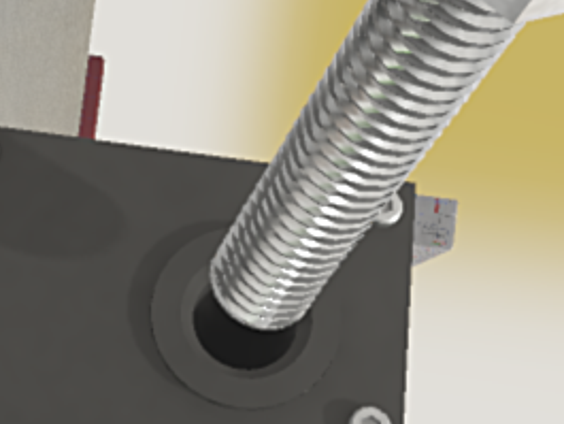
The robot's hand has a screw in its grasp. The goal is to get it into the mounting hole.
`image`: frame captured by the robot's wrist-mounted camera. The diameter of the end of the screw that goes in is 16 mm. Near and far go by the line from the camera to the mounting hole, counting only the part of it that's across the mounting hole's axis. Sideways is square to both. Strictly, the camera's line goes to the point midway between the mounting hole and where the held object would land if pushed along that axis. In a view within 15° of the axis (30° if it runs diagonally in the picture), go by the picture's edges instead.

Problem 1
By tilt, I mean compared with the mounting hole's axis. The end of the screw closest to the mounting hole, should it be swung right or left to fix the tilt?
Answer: It should be swung right.
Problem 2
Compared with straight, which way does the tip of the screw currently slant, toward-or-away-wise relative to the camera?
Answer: Toward the camera
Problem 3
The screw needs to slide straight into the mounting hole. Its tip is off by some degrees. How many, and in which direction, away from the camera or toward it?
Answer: 10 degrees, toward the camera.
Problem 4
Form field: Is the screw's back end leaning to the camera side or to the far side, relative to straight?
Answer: The back end leans 10° to the far side.
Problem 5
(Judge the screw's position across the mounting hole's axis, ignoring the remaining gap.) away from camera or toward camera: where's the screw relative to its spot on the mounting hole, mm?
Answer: away from camera, 1.0 mm
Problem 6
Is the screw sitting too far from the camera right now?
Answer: Yes
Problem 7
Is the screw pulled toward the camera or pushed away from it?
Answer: pushed
